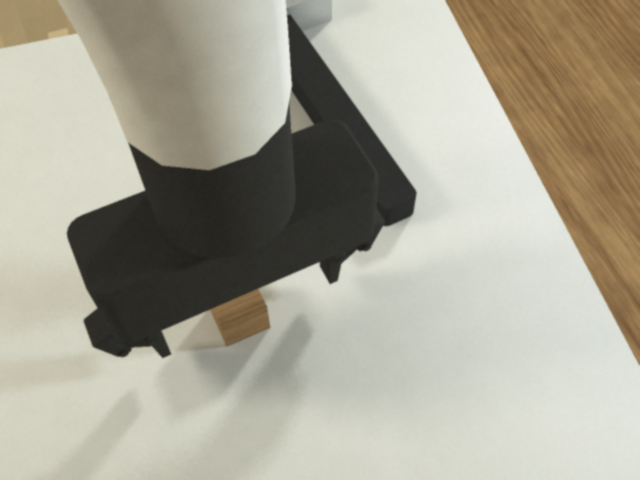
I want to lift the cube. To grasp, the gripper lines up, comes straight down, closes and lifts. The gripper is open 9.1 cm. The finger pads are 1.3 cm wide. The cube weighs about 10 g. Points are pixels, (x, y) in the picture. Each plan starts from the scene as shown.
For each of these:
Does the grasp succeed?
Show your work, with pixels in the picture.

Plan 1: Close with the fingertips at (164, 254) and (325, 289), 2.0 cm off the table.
Way in: clear.
The fingers overlap it by 0.6 cm from their tips.
They meet a corner or a slope.
That's too steep for friction to hold.
Answer: No.

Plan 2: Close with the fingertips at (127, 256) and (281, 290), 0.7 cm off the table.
Way in: clear.
The fingers overlap it by 1.9 cm from their tips.
They only catch its edge, so the first finger pushes it aside.
Answer: No.

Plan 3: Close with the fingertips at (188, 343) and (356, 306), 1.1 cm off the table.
Way in: clear.
The fingers overlap it by 1.5 cm from their tips.
They meet a corner or a slope.
That's too steep for friction to hold.
Answer: No.

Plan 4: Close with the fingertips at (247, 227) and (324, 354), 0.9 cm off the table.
Way in: clear.
Between the pads: nothing. They close 0.8 cm to the side of it.
Answer: No.

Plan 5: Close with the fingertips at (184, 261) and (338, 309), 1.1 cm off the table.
Way in: clear.
The fingers overlap it by 1.5 cm from their tips.
They meet a corner or a slope.
That's too steep for friction to hold.
Answer: No.
